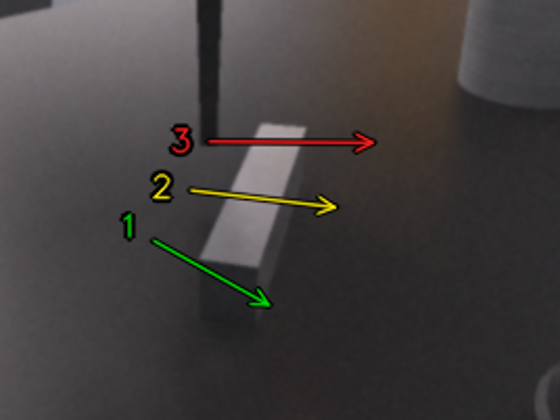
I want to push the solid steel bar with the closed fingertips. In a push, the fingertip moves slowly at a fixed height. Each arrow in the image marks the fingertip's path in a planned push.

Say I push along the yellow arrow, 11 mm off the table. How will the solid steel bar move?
It slides, and turns clockwise by about 40° (seen from above).
